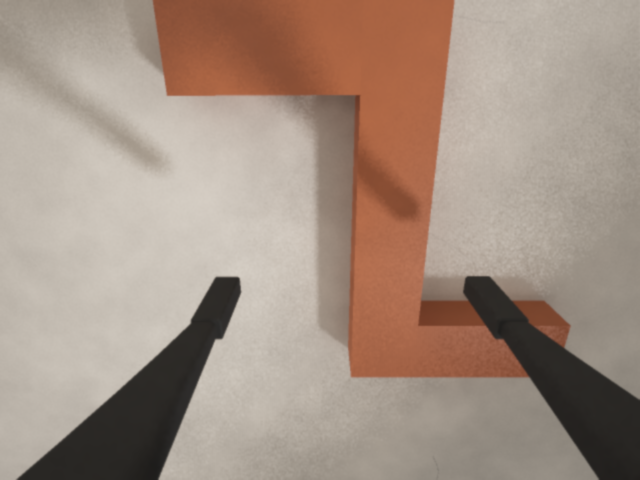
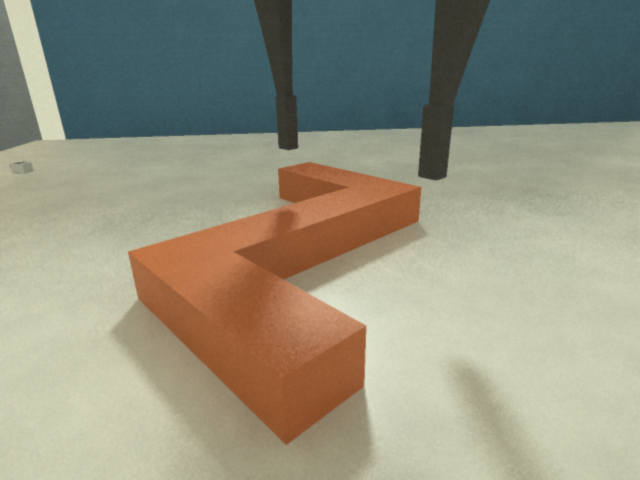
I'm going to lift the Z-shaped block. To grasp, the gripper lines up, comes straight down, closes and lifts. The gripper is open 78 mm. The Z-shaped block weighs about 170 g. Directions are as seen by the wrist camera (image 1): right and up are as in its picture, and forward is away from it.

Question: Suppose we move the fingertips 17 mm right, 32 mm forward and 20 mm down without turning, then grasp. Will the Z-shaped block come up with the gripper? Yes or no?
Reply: No

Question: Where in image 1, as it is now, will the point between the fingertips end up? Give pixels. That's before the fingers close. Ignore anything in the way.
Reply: (385, 322)

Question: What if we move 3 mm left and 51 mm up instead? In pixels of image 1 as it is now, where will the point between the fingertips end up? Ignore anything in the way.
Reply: (344, 140)

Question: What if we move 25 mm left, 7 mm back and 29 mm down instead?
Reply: (278, 374)

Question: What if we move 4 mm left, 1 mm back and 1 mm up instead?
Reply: (341, 283)

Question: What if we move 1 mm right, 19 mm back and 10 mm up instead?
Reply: (360, 259)

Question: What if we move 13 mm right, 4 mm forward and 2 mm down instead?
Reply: (387, 289)

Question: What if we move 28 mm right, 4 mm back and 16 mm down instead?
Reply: (436, 334)

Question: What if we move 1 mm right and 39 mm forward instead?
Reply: (347, 274)

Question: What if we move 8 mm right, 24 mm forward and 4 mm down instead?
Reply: (366, 287)
